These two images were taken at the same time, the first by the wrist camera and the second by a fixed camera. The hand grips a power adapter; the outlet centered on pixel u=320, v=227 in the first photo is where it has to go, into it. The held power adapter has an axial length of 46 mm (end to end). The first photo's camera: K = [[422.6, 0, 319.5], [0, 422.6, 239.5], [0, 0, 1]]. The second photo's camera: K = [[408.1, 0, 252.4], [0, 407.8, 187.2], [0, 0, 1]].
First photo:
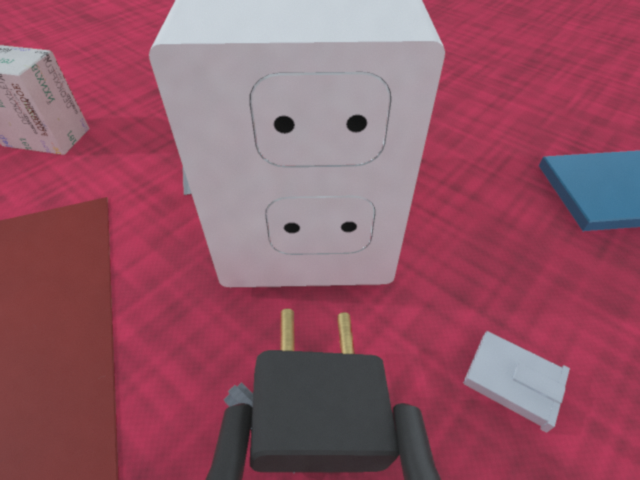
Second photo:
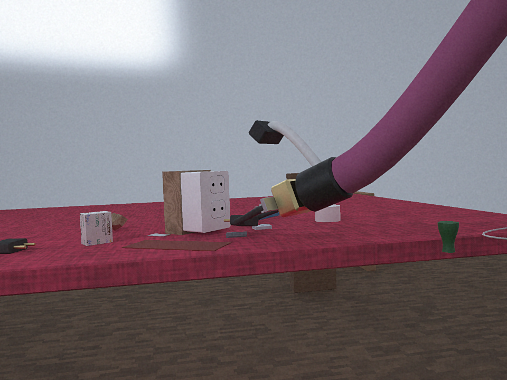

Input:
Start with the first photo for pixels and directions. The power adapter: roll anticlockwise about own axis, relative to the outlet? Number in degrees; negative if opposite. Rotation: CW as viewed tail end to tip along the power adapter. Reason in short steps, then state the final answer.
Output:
Across its tip, its midline runs from (281, 311) to (349, 315)
Matched to the outlet, that would run from (280, 315) to (350, 311)
So it's rolled about 12° clockwise
=> -12
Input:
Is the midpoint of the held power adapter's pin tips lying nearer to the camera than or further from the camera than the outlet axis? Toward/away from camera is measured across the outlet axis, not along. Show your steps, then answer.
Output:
The first photo: tip at (315, 313), outlet at (320, 227)
The second photo: tip at (228, 220), outlet at (218, 208)
Let g be the gap along the axis, d the offset away from the first photo's camera, and s the offset to the right in the first photo
s ≈ -2.3 mm
In the first photo it looks 28.4 mm out along the axis: 0.74 g + 0.67 d + 0.01 s = 28.4
In the second photo it looks 18.2 mm across the axis (down is positive): 0.99 d - 0.14 s = 18.2
Solving: g = 22.1 mm, d = 18.1 mm
=> Further
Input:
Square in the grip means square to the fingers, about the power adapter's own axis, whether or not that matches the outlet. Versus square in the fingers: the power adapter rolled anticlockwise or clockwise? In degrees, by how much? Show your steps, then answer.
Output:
Across its tip, its midline runs from (281, 311) to (349, 315)
Square in the fingers, that would run from (280, 315) to (350, 311)
So it's rolled about 11° clockwise
=> 11 degrees clockwise
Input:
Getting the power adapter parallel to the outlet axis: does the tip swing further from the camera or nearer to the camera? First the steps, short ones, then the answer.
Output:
If it were straight, the power adapter would be seen about 59° from end-on
It's seen about 56° from end-on
Its tail end leans 59 - 56 = 3° nearer to the camera, so its tip points further from the camera
=> Nearer
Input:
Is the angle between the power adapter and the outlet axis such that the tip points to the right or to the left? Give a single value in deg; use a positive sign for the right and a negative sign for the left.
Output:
-2
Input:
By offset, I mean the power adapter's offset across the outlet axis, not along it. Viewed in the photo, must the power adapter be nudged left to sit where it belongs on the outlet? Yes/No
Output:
No
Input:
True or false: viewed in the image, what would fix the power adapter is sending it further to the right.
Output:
True
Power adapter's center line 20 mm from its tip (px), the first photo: (319, 369)
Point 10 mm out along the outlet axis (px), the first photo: (321, 250)
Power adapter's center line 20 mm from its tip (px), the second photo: (238, 220)
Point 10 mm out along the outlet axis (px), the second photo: (222, 209)
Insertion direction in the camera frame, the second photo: [-0.79, 0.00, 0.61]
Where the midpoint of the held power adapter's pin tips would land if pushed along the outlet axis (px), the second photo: (217, 220)
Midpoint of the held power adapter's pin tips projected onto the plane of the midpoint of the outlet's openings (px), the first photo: (314, 261)
